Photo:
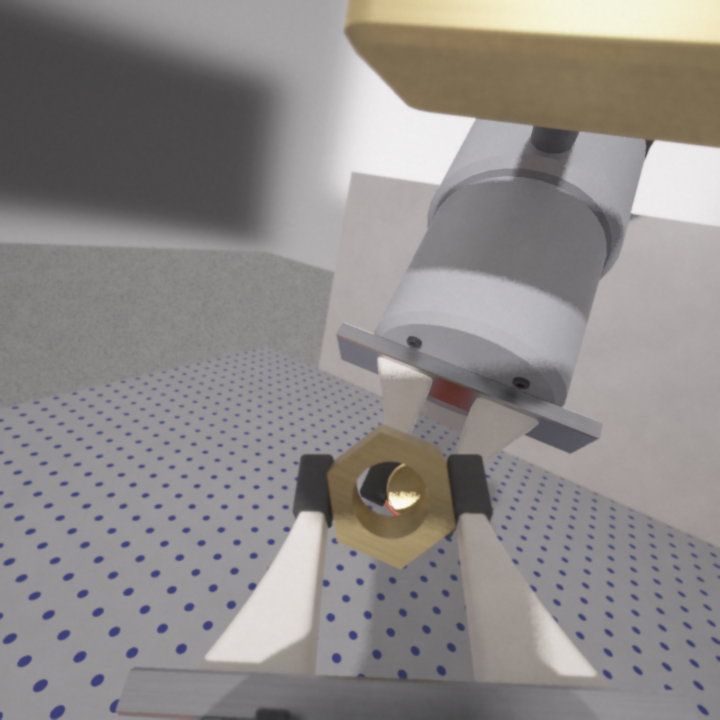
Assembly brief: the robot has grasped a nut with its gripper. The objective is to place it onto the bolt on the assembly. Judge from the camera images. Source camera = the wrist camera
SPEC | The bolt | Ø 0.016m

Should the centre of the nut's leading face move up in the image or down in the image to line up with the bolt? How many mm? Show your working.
Leading end at (390, 482), bolt at (414, 490)
Gap along the axis ≈ 13.1 mm
Pushed straight on, it lands at (391, 482)
Its miss has a component of 8.1 px up in the image
Scale that way ≈ 3.77 px/mm
Offset = 8.1 / 3.77 = 2.1 mm
Answer: 2.1 mm down

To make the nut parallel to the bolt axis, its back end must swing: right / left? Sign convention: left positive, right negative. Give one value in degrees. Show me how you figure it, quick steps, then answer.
Leading end at (390, 482)
10 mm back along its center line: (390, 494)
If it were straight, that would be at (388, 482)
The difference has a component of 1.3 px right
At about 4.47 px/mm, that's 1.3 / 4.47 = 0.3 mm
Its back end leans asin(0.3 / 10) = 2° that way, so its leading end points left
Answer: 2

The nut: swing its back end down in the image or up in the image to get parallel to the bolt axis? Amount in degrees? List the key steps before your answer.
Leading end at (390, 482)
10 mm back along its center line: (390, 494)
If it were straight, that would be at (388, 482)
The difference has a component of 12.9 px down in the image
At about 4.68 px/mm, that's 12.9 / 4.68 = 2.8 mm
Its back end leans asin(2.8 / 10) = 16° that way, so its leading end points up in the image
Answer: 16° up

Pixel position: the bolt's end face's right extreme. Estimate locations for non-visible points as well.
(441, 490)

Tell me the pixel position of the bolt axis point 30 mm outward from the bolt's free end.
(418, 493)

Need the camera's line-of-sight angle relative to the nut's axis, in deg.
16

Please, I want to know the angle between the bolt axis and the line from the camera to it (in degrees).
2

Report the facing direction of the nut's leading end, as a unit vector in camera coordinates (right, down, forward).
[0.08, 0.01, 1.00]

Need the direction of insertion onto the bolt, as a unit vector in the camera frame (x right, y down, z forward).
[0.11, 0.29, 0.95]

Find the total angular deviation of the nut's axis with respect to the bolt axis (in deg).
16
